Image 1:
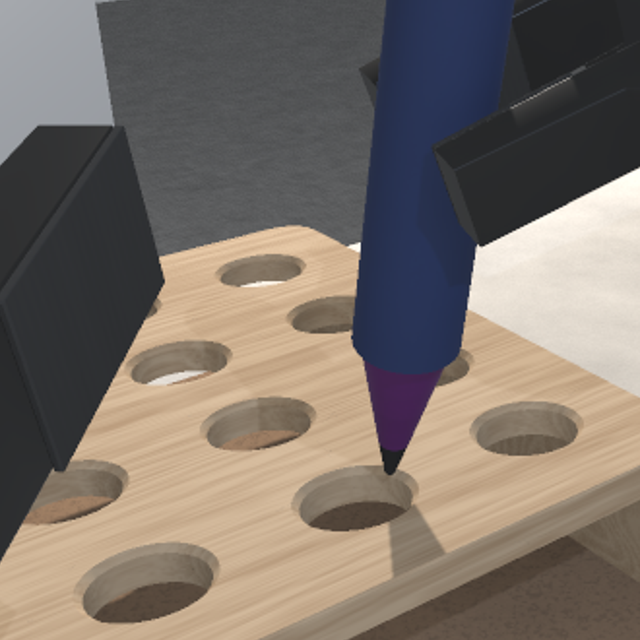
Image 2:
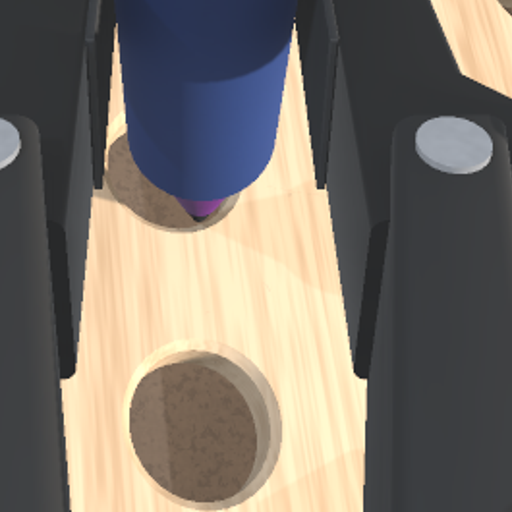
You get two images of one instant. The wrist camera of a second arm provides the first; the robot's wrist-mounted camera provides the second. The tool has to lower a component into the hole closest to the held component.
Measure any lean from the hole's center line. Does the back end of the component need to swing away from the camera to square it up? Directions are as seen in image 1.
Yes
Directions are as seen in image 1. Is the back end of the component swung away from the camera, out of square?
No
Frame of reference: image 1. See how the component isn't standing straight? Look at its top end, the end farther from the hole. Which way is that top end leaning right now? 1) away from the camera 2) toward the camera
2
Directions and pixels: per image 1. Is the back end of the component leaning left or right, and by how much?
Right, 9°
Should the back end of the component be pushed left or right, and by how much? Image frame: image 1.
Left, 9°
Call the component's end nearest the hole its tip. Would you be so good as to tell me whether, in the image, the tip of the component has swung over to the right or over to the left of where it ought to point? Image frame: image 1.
It has swung 9° over to the left.
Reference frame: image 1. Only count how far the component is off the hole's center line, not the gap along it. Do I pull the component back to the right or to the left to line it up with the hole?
left
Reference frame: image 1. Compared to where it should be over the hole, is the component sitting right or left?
right
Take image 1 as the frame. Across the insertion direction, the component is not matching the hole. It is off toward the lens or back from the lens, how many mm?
Back from the lens, 5.9 mm.
